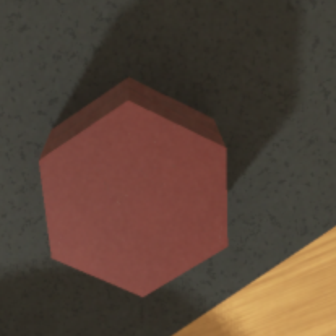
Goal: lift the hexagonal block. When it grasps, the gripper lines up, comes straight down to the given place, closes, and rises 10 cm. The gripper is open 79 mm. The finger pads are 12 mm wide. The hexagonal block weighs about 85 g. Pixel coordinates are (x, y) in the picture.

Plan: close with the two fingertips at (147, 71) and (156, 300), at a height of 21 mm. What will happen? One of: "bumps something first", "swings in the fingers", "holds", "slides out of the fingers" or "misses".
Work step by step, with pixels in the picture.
Way in: clear.
The fingers overlap it by 14 mm from their tips.
Width at the pads: 64 mm
Once gripped, the pads press on it head-on.
Weight: about 85 g
Center of mass: (135, 185), 5 mm horizontally from the middle of where it's gripped
The pads can hold that.
Answer: holds
